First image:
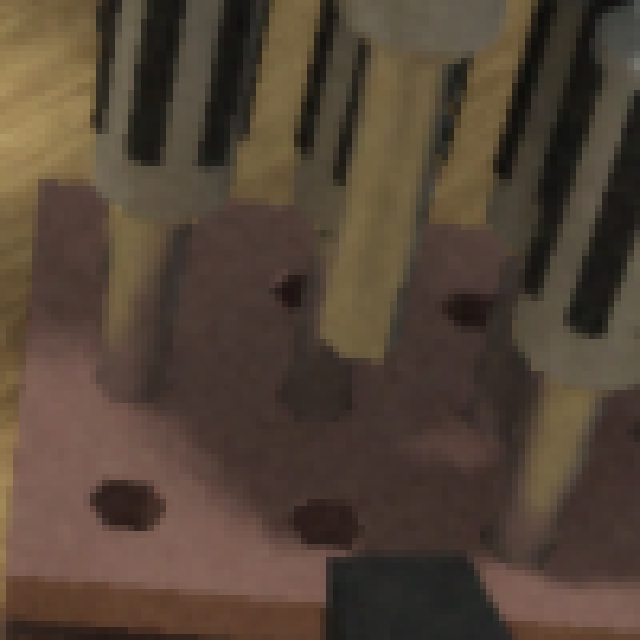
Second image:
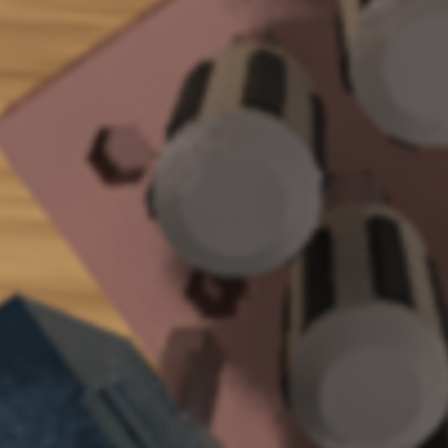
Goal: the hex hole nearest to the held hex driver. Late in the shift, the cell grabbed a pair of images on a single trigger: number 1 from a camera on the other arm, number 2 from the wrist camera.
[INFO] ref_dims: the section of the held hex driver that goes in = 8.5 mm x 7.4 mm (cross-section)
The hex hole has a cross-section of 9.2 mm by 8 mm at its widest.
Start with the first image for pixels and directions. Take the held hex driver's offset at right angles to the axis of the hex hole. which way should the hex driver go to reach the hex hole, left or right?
right

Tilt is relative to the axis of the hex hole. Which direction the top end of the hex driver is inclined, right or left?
It is inclined to the left.

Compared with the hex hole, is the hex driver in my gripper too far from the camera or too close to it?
It's too close to the camera.

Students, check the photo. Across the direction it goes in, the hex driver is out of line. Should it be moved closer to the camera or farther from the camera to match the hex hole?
Farther
